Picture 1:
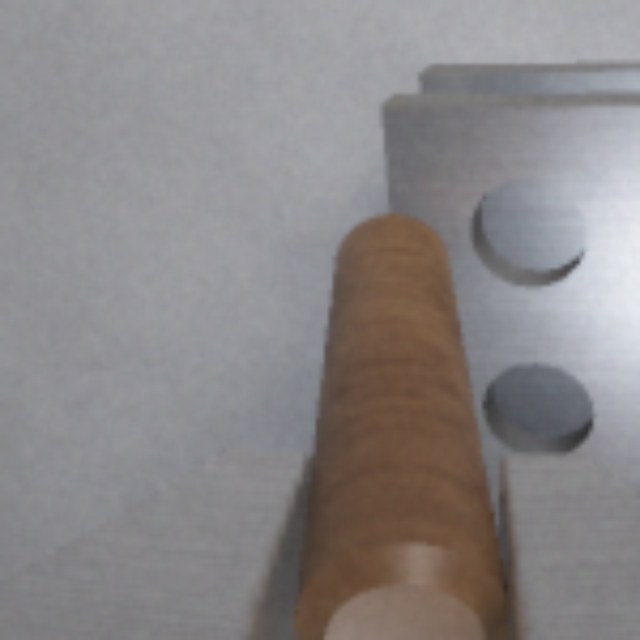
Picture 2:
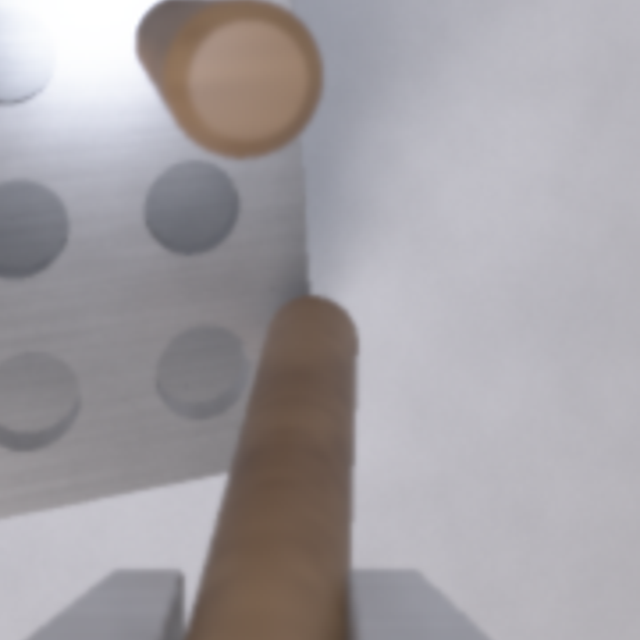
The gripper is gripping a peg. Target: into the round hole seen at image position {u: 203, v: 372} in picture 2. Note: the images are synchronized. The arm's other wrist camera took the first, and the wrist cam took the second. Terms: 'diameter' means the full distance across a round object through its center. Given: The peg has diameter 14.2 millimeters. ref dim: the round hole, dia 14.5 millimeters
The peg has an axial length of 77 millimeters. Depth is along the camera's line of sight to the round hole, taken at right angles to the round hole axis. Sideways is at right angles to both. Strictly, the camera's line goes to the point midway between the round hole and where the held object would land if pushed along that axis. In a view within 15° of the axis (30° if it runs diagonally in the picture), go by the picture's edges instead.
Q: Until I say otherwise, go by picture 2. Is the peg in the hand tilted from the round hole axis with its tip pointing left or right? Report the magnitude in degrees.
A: 17.4 degrees right

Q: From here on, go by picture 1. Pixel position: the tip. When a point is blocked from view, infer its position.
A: [392, 262]

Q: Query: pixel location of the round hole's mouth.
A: [528, 234]

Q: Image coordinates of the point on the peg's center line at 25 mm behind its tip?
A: [394, 340]

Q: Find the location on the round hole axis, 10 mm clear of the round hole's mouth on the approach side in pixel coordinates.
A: [511, 264]

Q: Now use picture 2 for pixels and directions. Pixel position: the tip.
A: [313, 334]

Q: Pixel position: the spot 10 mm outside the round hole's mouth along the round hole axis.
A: [211, 401]

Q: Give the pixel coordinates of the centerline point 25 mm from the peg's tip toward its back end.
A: [300, 421]

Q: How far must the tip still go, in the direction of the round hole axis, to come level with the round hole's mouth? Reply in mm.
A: 1.7 mm

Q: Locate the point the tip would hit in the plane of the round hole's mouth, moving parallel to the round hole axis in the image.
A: [310, 330]

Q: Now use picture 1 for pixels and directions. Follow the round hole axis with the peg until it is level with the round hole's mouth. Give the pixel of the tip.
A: [396, 257]
